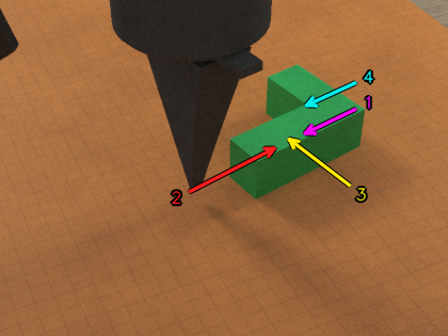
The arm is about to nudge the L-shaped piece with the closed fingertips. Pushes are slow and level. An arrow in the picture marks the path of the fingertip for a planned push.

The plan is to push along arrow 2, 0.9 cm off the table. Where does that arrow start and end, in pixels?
From (190, 191) to (274, 148)

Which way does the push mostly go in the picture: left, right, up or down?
right

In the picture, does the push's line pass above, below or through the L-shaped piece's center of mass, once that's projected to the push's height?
Through it

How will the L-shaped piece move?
It slides along with almost no turn.
